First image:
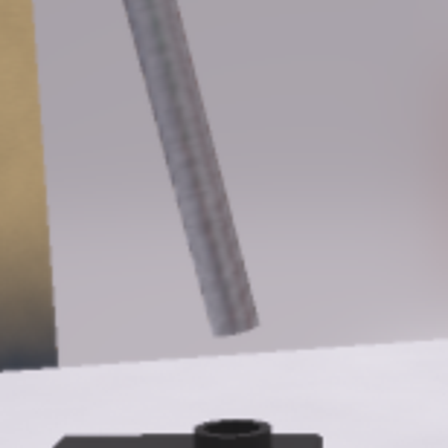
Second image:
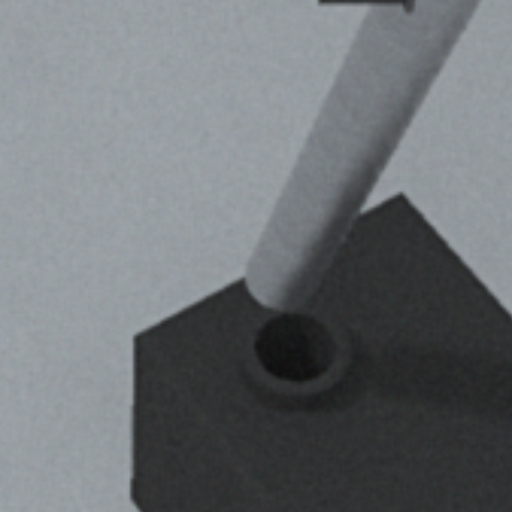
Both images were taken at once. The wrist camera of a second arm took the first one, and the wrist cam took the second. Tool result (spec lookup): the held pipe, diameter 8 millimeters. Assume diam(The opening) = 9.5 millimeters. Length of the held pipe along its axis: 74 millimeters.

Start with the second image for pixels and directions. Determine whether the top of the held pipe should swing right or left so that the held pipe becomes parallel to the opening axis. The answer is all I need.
Left

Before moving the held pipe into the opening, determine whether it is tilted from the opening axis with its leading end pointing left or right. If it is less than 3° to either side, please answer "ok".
Left

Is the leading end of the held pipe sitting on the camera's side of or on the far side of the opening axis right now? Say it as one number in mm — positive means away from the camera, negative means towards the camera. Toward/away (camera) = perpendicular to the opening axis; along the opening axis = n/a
-1

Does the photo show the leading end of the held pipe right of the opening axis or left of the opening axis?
Left

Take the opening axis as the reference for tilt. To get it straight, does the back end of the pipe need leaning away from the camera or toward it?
Away from the camera

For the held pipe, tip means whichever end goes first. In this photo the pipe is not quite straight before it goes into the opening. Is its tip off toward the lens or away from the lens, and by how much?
Away from the lens, 9°
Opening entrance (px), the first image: (232, 427)
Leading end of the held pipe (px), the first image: (236, 330)
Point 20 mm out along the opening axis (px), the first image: (228, 307)
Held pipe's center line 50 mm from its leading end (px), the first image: (154, 17)
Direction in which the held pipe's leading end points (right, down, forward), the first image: [0.23, 0.92, 0.30]
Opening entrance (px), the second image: (295, 347)
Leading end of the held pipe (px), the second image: (281, 276)
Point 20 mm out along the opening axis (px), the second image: (310, 247)
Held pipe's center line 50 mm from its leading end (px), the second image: (407, 34)
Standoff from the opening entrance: 16 mm
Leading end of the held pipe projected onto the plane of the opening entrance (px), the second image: (270, 353)
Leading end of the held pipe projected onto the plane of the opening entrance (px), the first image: (239, 423)

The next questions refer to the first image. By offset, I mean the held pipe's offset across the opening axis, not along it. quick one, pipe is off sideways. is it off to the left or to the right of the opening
to the right

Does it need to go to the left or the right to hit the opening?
left
